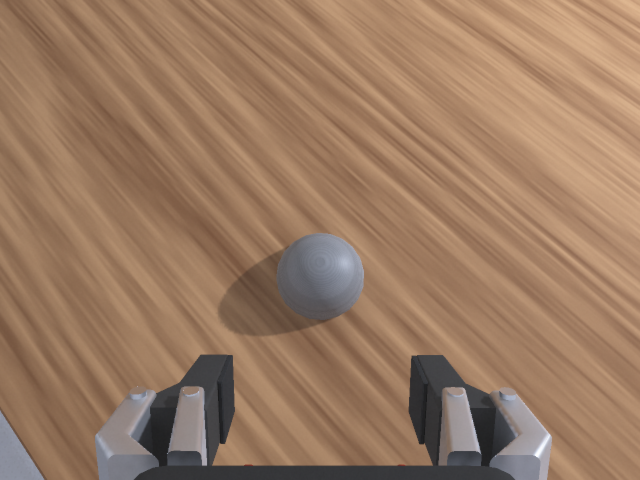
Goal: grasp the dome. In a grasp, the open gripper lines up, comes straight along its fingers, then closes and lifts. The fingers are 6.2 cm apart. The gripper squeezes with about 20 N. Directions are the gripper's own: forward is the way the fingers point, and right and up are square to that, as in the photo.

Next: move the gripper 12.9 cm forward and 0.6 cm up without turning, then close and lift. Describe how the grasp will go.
It's held firmly, and lifts cleanly.

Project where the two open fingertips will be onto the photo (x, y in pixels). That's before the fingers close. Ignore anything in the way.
(269, 266) and (370, 266)

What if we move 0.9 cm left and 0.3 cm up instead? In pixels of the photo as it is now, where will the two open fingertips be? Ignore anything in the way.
(207, 376) and (383, 377)

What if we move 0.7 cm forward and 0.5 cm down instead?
(237, 384) and (405, 384)

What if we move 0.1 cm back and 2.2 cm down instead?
(235, 438) and (407, 439)
